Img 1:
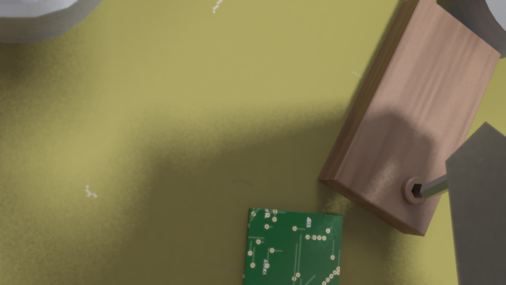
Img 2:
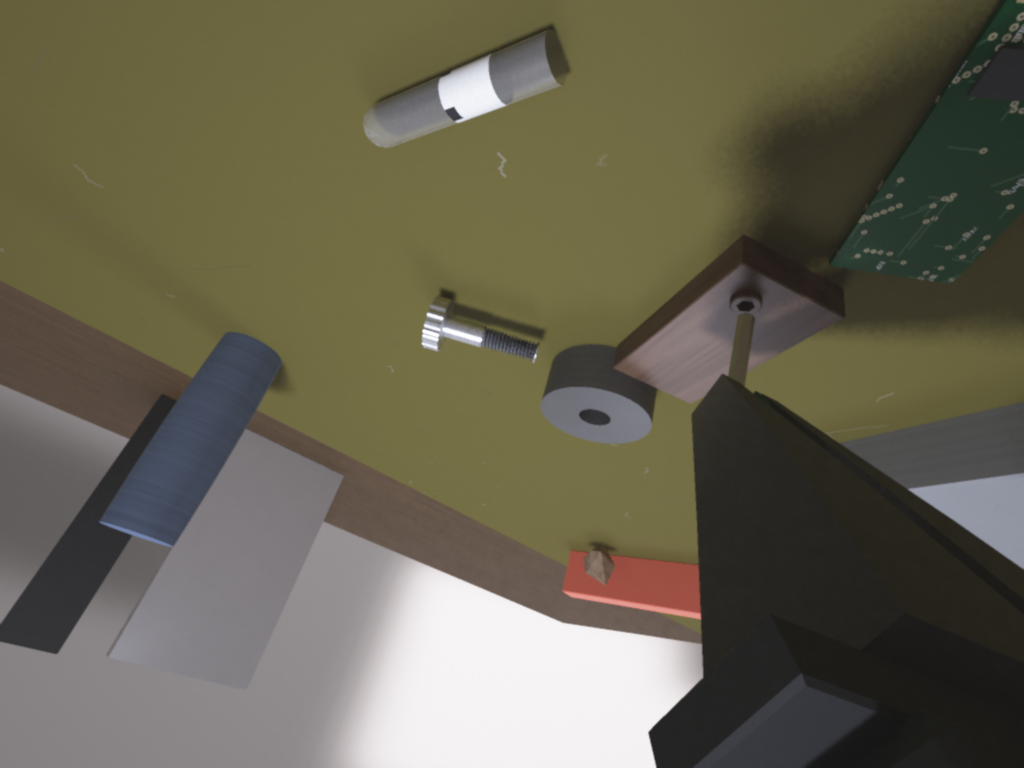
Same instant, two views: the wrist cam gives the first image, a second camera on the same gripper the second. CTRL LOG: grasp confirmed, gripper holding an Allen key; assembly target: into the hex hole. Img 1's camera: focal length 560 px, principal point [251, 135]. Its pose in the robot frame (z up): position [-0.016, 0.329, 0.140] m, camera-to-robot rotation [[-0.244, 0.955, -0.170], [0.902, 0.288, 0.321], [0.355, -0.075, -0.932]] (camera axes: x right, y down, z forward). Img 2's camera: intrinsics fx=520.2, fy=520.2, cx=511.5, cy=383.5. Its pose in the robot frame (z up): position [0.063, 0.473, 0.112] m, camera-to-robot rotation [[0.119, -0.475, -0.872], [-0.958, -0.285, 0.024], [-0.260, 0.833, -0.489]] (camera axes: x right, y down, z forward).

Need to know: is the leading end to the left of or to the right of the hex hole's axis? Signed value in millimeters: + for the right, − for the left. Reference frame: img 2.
0

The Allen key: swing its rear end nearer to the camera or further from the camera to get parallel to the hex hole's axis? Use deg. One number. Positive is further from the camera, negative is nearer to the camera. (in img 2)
-17.8

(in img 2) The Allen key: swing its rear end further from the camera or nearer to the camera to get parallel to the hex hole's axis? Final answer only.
nearer

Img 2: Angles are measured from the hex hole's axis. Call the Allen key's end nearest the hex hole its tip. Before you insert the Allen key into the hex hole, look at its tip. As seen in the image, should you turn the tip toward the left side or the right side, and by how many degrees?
The left side, 5.2 degrees

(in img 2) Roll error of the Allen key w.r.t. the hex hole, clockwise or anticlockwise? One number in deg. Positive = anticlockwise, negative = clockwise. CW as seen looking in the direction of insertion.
-1.4
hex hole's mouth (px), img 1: [418, 190]
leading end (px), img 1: [425, 192]
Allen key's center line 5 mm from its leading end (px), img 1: [437, 187]
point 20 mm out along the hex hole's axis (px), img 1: [470, 192]
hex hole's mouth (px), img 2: [745, 306]
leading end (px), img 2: [746, 315]
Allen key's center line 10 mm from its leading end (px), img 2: [740, 352]
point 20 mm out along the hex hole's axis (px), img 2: [742, 369]
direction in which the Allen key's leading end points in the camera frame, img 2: [0.23, -0.95, 0.19]
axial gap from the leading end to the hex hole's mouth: 4 mm
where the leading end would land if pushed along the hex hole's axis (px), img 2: [747, 305]
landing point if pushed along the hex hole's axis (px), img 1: [417, 192]
